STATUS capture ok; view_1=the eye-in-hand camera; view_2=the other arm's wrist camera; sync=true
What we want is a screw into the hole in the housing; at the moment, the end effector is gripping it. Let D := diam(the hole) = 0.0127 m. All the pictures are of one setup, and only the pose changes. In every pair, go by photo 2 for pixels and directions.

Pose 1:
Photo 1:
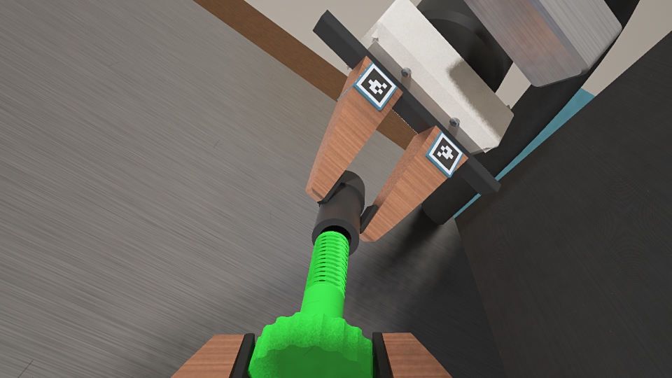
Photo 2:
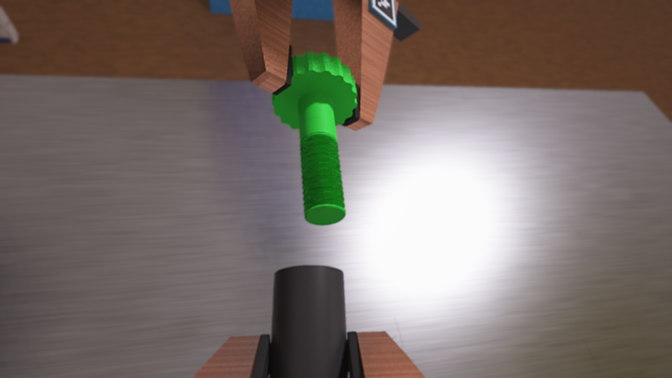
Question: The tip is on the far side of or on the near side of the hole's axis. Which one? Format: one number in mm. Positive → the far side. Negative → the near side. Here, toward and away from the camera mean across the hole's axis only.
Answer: -6
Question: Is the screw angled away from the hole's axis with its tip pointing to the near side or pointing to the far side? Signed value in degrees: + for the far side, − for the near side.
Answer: -3

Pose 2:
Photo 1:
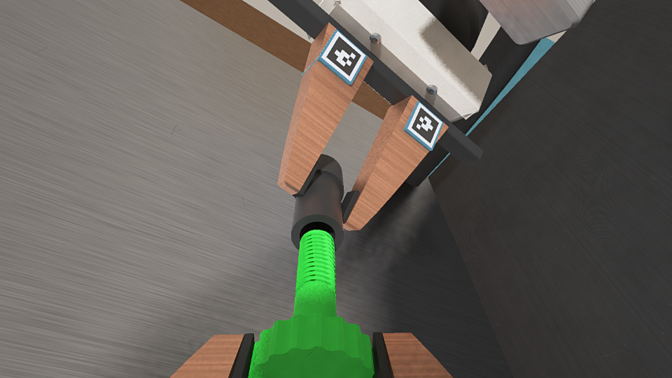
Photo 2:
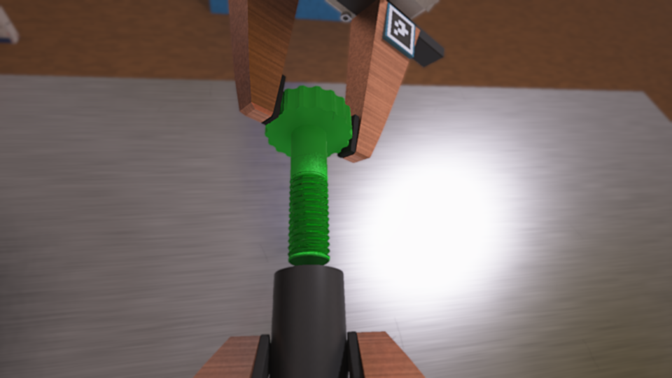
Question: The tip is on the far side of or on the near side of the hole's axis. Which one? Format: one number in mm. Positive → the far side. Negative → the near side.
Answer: 0
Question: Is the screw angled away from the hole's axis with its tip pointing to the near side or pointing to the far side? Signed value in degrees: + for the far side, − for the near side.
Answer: 0

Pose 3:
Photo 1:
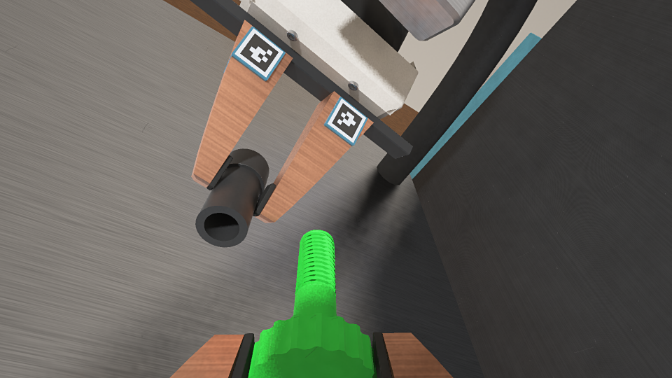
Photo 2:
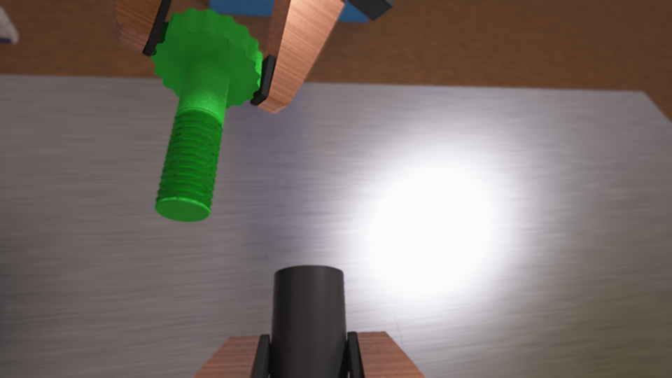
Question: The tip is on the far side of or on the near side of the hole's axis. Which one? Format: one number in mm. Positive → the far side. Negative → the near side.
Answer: -16
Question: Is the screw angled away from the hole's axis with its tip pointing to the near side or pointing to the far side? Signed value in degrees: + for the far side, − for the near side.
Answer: 0

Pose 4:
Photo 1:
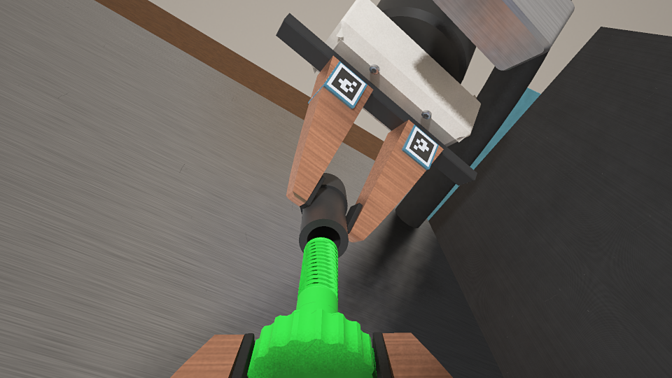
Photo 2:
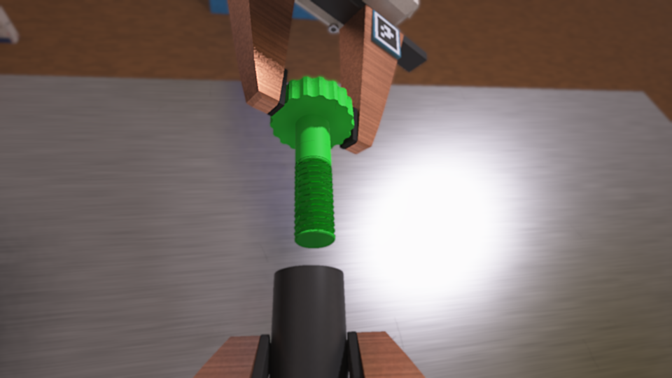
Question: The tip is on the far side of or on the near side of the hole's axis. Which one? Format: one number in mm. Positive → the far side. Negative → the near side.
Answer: -1
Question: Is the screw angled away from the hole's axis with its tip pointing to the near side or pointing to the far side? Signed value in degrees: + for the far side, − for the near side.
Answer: -4

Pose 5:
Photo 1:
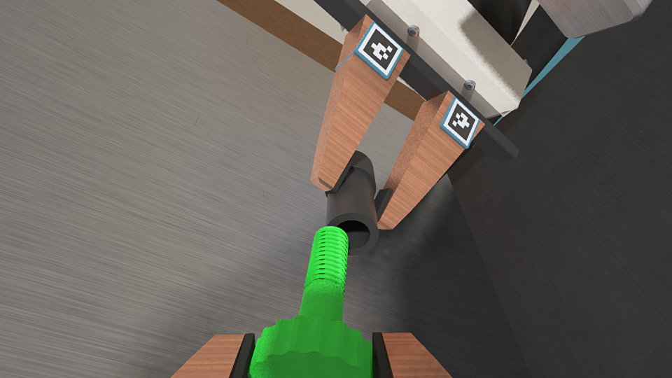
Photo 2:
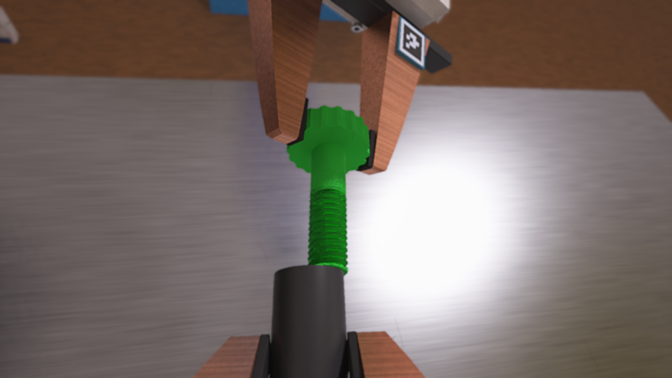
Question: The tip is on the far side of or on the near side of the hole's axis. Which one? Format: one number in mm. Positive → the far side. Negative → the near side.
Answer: 5
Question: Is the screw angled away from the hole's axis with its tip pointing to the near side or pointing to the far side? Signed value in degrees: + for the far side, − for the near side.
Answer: -3
